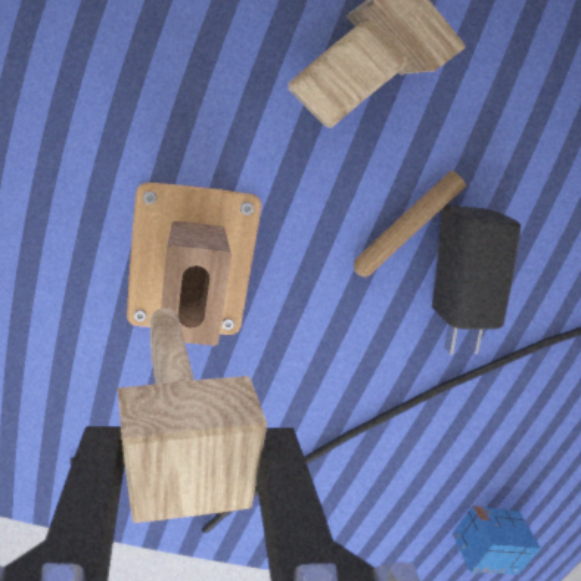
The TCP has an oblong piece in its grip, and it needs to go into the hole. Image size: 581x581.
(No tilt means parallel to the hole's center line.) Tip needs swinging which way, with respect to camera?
Away from the camera.
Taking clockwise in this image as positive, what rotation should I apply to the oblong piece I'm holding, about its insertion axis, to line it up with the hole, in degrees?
+6°
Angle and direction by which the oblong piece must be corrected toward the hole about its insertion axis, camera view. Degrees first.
6° clockwise
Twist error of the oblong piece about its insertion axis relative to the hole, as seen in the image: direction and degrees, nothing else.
counterclockwise 6°
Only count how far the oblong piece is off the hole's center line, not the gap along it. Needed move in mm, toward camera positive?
7.1 mm
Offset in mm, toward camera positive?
-7.1 mm
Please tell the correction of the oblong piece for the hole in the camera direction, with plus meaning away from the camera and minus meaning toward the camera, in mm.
-7.1 mm
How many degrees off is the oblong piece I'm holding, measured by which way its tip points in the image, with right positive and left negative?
-10°
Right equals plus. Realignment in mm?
8.3 mm
